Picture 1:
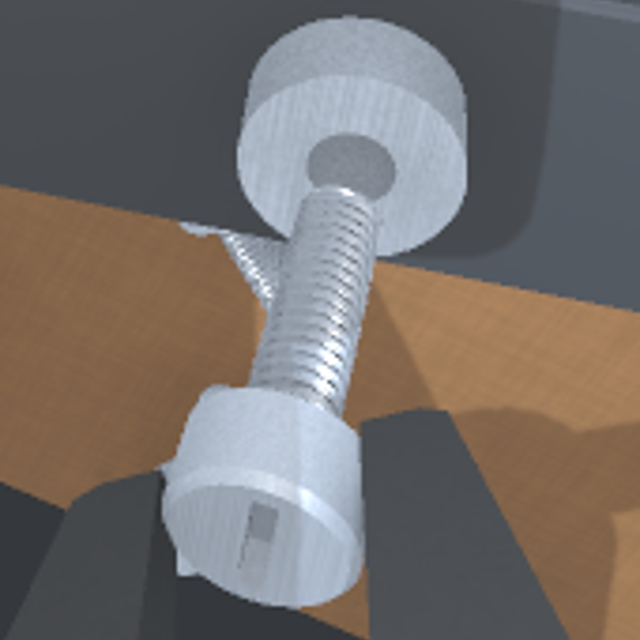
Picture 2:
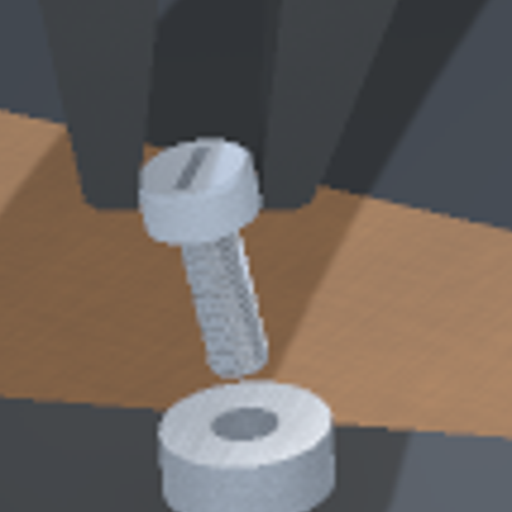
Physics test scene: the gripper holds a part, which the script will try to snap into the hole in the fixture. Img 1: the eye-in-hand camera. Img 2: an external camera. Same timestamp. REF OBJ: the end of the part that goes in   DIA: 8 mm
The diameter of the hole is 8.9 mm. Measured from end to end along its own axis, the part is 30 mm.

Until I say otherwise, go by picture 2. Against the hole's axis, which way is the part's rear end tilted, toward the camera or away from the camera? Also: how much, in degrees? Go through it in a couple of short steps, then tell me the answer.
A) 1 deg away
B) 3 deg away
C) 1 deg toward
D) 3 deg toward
If it were straight, the part would be seen about 61° from end-on
It's seen about 58° from end-on
Its rear end leans 61 - 58 = 3° toward the camera, so its tip points away from the camera
Answer: D

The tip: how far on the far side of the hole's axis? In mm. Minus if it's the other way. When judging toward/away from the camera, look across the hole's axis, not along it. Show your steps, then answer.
Picture 2: tip at (240, 361), hole at (245, 424)
Picture 1: tip at (340, 215), hole at (351, 169)
Let g be the gap along the axis, d the offset away from picture 2's camera, and s the offset to the right in picture 2
s ≈ -0.1 mm
In picture 2 it looks 8.2 mm out along the axis: 0.87 g + 0.5 d = 8.2
In picture 1 it looks 4.1 mm out along the axis: 0.68 g - 0.72 d - 0.17 s = 4.1
Solving: g = 8.2 mm, d = 2.1 mm
Answer: 2.1

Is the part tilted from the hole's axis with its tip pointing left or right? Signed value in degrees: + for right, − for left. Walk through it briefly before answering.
Tip at (240, 361)
30 mm back along its center line: (193, 170)
If it were straight, that would be at (226, 160)
The difference has a component of 34.1 px left
At about 7.83 px/mm, that's 34.1 / 7.83 = 4.4 mm
Its rear end leans asin(4.4 / 30) = 8° that way, so its tip points right
Answer: 8
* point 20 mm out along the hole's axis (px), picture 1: (337, 339)
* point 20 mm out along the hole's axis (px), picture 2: (236, 291)
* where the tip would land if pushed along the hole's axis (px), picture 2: (243, 416)
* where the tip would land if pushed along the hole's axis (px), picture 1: (346, 152)

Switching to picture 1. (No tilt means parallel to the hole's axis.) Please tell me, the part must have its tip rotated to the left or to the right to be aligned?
To the left.

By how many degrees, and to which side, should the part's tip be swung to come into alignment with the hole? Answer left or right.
7 degrees, left
